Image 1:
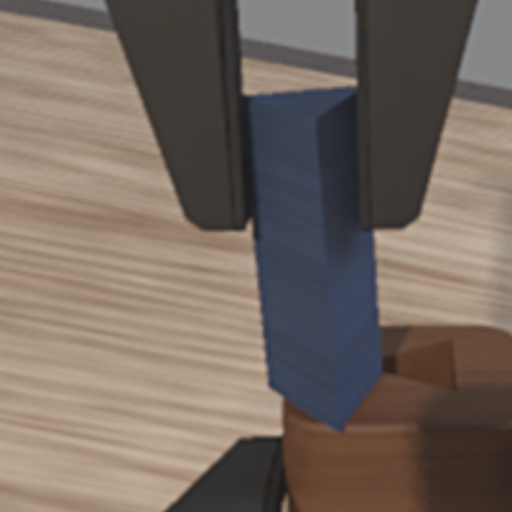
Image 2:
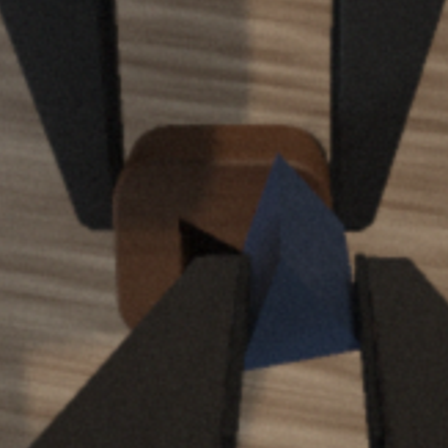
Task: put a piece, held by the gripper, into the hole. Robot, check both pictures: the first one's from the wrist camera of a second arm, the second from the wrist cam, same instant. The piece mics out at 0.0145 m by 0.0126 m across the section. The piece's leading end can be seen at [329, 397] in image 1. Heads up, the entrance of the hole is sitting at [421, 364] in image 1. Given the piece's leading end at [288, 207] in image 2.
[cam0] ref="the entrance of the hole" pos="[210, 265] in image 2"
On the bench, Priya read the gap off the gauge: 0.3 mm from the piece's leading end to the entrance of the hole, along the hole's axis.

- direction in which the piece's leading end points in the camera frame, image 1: [0.04, 0.92, 0.40]
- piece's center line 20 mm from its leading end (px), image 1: [318, 246]
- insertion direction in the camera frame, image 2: [0.01, -0.26, 0.96]
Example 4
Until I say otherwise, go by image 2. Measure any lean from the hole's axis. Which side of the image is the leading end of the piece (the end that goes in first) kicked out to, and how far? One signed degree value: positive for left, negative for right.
2°
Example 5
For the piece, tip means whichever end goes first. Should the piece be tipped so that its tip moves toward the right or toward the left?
Its tip should move toward the right.
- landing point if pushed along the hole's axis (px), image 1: [329, 399]
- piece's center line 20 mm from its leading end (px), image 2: [291, 264]
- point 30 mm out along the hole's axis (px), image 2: [191, 372]
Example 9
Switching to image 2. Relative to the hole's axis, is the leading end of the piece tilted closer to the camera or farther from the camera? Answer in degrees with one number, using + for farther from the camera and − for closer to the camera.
1
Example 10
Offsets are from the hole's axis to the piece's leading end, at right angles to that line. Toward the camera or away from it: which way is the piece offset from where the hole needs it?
Toward
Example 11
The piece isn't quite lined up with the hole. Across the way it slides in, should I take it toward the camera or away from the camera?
away
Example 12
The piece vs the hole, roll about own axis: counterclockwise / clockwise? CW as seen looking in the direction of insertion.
clockwise
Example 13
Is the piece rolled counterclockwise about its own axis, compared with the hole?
no
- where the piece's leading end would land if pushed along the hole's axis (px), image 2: [288, 206]
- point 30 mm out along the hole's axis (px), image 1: [420, 141]
